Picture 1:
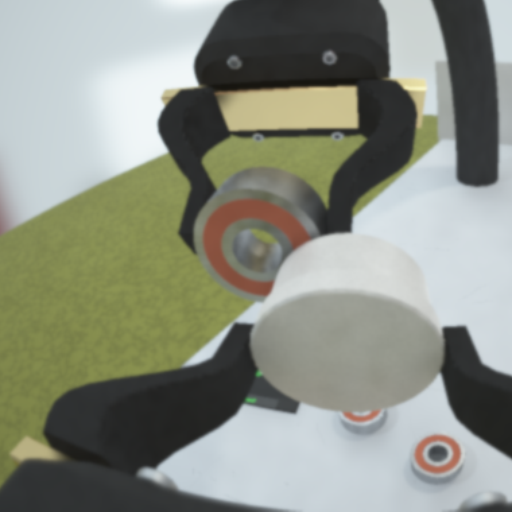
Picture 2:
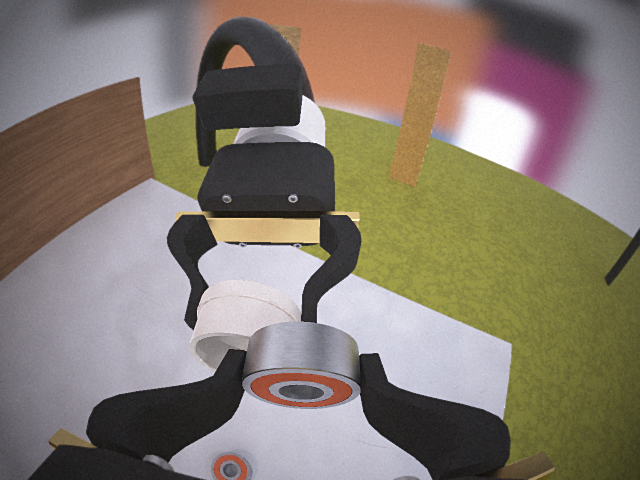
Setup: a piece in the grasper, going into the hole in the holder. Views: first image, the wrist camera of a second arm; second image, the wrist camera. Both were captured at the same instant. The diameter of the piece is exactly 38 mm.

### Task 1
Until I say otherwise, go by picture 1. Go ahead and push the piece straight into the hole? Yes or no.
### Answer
No. Shift the piece 28.5 mm to the right and 6.7 mm away from the viewer. Then push it straight in.
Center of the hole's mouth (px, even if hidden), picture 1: (351, 298)
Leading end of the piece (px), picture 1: (257, 251)
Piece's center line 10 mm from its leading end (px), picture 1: (265, 232)
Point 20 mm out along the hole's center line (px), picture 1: (353, 257)
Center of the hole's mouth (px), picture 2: (241, 361)
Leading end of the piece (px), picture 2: (303, 351)
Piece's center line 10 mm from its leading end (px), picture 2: (301, 378)
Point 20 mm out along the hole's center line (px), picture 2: (233, 407)
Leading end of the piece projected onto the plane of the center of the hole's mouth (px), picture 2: (303, 347)
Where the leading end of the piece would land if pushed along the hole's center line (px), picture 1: (255, 255)
